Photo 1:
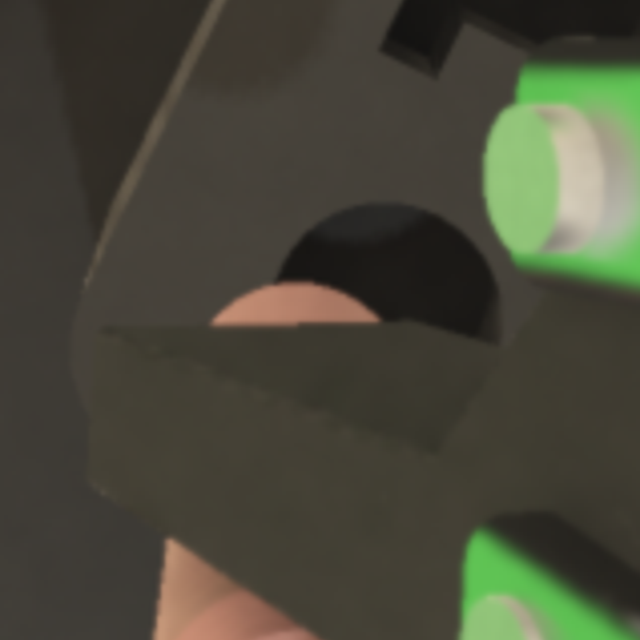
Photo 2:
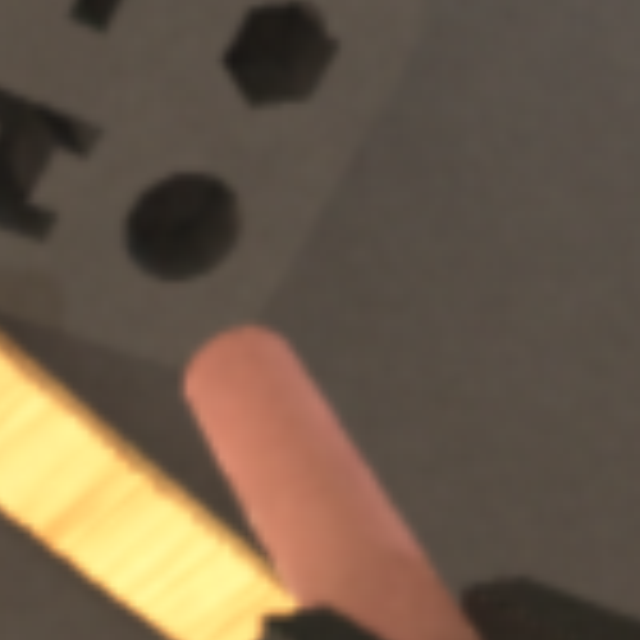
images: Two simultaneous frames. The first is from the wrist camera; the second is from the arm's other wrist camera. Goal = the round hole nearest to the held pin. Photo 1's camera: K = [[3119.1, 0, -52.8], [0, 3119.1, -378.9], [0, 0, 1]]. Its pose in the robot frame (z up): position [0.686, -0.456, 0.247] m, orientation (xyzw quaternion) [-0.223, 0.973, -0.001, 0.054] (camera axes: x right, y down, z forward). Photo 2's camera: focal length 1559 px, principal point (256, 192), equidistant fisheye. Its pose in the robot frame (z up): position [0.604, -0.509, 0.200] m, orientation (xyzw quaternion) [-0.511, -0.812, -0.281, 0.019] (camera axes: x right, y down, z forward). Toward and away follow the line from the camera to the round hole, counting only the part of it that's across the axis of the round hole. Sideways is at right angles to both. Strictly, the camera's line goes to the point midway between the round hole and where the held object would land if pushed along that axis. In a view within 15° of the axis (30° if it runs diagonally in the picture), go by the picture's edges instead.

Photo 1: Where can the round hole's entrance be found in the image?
(386, 318)

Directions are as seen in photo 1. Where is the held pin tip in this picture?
(298, 387)

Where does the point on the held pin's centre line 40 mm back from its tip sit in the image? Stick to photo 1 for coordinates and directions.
(303, 575)

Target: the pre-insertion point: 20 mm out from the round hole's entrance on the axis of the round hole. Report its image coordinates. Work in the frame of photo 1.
(397, 383)

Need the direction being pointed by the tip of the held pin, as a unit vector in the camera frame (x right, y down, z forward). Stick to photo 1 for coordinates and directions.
[0.11, 0.03, 0.99]

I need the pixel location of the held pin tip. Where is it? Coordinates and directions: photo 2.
(235, 369)

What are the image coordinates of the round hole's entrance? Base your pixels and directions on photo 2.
(183, 227)

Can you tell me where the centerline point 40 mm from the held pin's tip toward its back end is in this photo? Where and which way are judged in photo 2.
(366, 592)

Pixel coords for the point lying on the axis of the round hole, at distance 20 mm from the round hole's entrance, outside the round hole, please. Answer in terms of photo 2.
(232, 307)

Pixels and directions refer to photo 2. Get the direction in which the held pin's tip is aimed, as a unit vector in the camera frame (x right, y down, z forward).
[-0.32, -0.44, 0.84]

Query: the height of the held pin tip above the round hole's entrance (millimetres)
23.5 mm

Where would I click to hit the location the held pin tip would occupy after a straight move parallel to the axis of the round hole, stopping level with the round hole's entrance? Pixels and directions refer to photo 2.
(178, 270)

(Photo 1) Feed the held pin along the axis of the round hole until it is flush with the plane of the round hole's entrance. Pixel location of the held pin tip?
(295, 310)

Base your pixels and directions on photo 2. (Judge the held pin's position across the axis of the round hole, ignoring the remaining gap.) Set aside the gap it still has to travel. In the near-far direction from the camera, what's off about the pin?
It's too far from the camera.

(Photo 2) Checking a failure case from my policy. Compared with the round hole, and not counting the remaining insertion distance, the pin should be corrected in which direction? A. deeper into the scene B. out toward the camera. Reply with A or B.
B

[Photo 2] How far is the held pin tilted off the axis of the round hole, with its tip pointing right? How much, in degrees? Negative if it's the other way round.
0

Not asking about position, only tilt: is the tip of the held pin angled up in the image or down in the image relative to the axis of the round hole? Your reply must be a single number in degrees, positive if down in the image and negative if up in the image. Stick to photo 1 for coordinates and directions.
0

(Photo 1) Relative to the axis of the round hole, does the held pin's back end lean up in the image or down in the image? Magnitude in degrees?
0 deg
